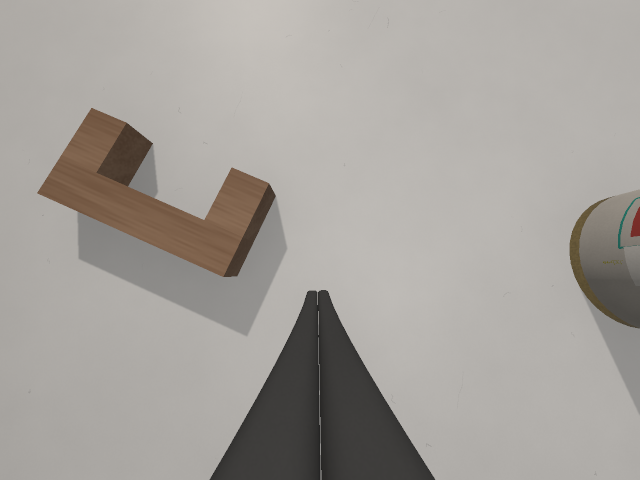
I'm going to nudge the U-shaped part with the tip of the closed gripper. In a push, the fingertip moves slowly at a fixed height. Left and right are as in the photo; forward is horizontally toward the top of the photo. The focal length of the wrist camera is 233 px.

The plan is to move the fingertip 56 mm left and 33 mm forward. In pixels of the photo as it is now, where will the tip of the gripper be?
(209, 234)

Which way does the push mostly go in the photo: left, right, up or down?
left

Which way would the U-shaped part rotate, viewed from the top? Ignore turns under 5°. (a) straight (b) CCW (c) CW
a

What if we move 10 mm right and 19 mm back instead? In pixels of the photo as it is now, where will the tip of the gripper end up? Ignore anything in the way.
(337, 338)

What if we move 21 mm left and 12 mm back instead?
(274, 324)
